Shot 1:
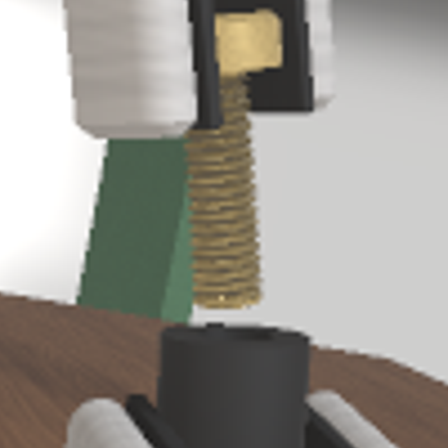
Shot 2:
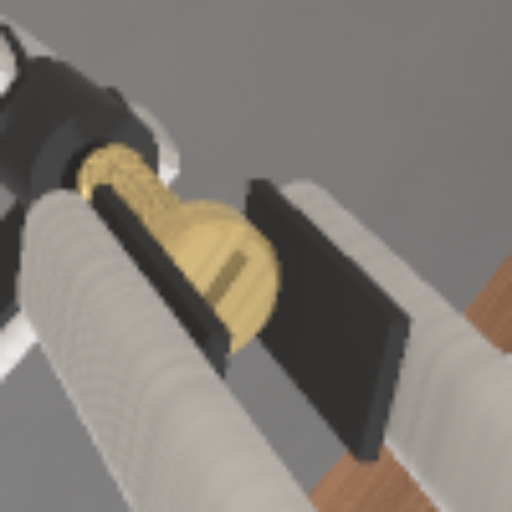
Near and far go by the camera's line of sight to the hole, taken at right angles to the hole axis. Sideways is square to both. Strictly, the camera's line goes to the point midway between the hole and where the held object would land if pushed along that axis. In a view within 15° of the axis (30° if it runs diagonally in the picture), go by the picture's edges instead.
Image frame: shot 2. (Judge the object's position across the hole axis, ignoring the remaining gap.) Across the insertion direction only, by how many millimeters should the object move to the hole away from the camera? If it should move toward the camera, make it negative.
+1 mm

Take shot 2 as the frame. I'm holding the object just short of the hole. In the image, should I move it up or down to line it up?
down

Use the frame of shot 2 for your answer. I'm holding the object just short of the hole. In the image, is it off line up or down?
up

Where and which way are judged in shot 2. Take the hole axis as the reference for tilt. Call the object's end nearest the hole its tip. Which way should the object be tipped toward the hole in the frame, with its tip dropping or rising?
dropping

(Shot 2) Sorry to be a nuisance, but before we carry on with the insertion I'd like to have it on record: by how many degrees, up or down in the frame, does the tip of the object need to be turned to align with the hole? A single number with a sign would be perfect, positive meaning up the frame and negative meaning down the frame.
-4°

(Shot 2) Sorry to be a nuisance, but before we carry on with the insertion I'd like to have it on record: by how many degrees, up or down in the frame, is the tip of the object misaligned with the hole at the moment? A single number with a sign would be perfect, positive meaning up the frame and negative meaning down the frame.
+4°

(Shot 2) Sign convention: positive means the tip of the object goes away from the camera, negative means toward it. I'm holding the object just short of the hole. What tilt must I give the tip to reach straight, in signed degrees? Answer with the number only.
-6

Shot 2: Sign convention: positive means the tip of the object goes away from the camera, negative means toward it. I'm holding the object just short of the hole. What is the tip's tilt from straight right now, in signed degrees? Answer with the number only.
6
